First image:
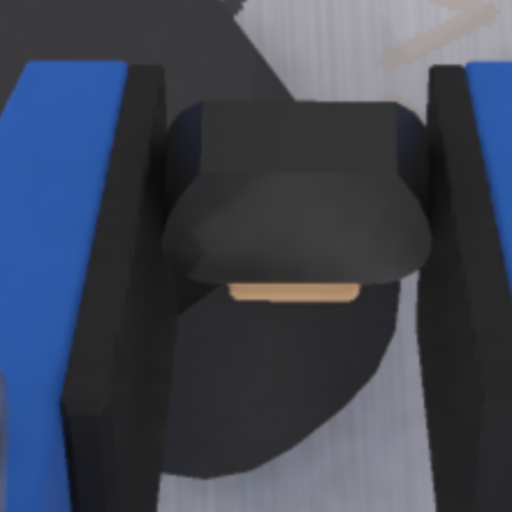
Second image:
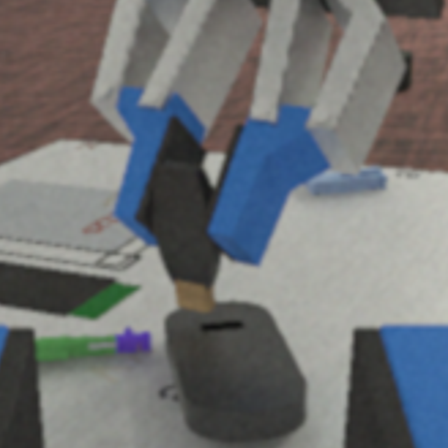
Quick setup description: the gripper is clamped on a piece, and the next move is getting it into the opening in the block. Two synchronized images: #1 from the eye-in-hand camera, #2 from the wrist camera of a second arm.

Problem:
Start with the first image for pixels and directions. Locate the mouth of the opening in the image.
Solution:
(192, 260)
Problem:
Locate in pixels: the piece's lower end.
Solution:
(294, 273)
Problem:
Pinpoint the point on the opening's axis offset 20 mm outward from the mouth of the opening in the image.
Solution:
(182, 253)
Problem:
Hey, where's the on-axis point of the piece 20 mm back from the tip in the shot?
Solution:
(296, 219)
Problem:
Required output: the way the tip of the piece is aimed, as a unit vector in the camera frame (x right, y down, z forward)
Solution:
[-0.01, 0.36, 0.93]
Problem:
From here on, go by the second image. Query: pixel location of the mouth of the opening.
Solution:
(222, 325)
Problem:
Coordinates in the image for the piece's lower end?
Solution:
(196, 305)
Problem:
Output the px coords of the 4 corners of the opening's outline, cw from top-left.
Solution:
(199, 323), (241, 319), (245, 328), (202, 332)
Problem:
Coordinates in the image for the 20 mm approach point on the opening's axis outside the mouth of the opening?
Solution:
(219, 253)
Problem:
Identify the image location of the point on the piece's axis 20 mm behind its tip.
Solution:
(188, 238)
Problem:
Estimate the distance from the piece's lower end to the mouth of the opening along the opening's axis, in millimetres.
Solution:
3.9
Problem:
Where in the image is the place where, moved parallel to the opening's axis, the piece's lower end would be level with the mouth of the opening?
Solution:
(196, 319)
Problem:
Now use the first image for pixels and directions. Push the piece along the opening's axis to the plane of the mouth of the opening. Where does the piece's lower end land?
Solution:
(292, 274)
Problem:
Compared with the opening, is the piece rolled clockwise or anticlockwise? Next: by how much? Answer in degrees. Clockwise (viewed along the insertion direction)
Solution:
37° clockwise
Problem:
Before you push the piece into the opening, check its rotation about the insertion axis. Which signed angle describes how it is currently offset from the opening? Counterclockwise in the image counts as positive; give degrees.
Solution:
-37°
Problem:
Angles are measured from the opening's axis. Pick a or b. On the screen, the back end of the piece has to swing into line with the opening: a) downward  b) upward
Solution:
a
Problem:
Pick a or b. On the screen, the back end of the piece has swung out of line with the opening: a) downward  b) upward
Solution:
b
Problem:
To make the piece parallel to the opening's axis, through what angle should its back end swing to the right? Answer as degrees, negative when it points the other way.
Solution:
2
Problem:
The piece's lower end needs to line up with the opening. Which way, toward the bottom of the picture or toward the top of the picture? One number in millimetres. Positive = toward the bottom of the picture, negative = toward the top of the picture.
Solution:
-1.1
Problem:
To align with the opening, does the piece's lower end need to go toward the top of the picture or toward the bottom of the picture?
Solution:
up
